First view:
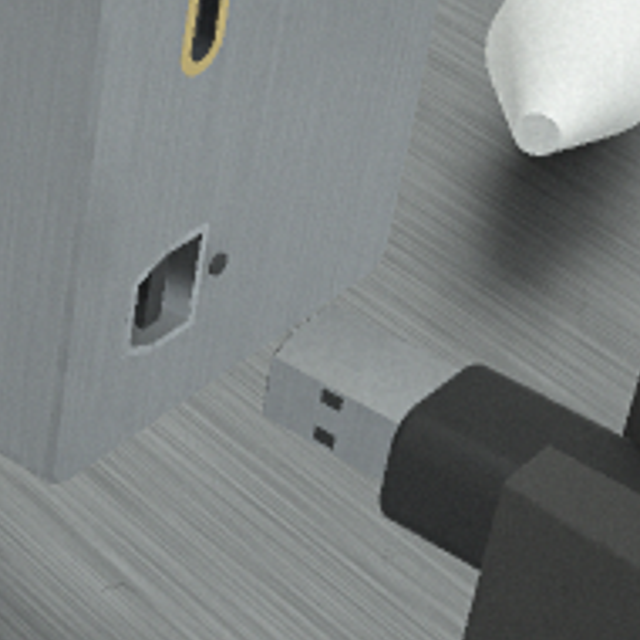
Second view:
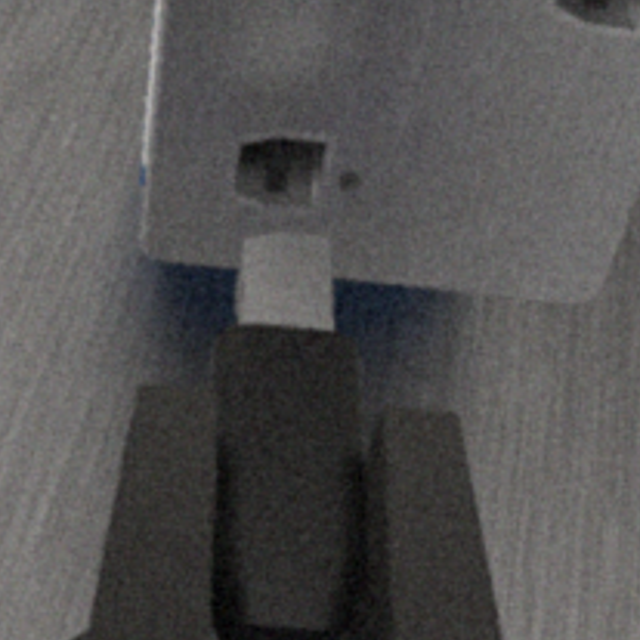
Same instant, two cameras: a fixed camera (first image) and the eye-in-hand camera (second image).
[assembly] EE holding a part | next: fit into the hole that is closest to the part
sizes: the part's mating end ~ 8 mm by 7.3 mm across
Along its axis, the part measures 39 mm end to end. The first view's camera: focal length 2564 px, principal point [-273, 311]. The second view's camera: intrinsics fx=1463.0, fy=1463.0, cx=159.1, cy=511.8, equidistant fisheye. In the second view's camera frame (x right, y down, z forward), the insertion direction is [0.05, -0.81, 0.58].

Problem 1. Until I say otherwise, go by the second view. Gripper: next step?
It's lined up and straight, so push it straight in.
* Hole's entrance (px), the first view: [164, 296]
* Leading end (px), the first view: [293, 364]
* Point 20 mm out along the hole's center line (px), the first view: [377, 412]
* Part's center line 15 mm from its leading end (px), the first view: [462, 455]
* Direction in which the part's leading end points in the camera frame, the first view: [-0.70, -0.43, 0.57]
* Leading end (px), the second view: [281, 263]
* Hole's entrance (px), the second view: [278, 172]
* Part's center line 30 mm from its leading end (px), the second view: [282, 543]
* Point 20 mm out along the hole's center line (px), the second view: [279, 326]
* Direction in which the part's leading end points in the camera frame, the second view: [0.05, -0.81, 0.58]
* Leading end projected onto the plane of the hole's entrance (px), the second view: [281, 172]
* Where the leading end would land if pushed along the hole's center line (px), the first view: [166, 295]
